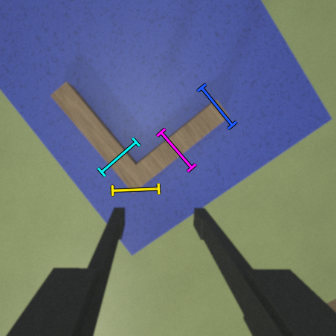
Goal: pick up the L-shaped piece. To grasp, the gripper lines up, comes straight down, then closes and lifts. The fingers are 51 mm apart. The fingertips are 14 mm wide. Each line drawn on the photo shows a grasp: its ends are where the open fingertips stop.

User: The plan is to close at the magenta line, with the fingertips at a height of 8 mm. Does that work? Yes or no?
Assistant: Yes
